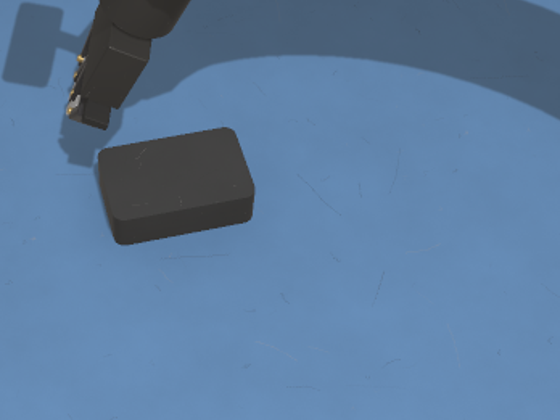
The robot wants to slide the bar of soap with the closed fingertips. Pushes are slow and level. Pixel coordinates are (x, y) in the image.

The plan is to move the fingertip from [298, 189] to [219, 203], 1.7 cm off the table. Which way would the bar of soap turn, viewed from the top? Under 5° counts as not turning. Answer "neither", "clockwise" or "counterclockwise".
clockwise
